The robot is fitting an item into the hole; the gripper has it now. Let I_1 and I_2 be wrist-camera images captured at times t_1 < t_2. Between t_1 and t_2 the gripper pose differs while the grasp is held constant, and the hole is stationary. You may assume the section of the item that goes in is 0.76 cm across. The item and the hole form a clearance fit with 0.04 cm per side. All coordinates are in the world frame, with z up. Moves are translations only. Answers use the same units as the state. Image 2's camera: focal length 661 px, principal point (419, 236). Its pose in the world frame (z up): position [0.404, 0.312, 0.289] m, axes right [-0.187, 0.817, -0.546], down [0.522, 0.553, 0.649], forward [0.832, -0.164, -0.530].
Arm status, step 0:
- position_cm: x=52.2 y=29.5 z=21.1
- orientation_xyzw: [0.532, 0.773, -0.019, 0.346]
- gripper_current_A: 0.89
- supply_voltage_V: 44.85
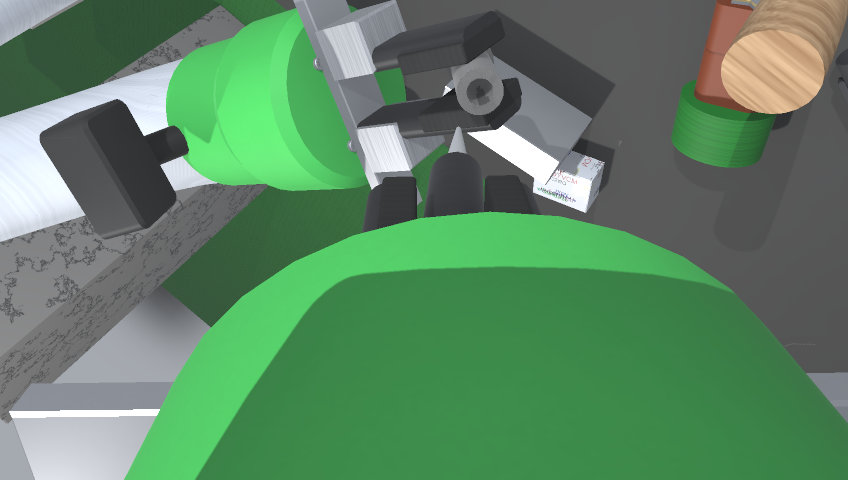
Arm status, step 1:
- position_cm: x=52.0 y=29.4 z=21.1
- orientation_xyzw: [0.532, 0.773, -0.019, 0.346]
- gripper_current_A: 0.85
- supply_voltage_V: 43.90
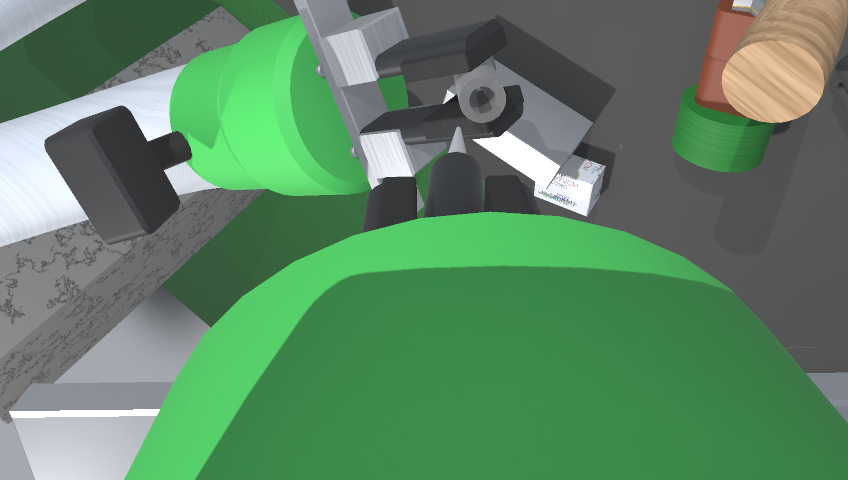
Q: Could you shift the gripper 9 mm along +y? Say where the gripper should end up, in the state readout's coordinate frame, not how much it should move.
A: x=52.0 y=30.3 z=21.1

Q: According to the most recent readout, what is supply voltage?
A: 43.90 V
